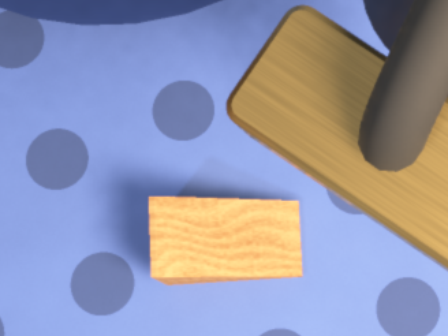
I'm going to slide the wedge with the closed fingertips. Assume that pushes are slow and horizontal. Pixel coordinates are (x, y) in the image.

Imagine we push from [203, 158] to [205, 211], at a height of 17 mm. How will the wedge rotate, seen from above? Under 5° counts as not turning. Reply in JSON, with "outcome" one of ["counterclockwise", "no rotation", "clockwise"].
{"outcome": "no rotation"}
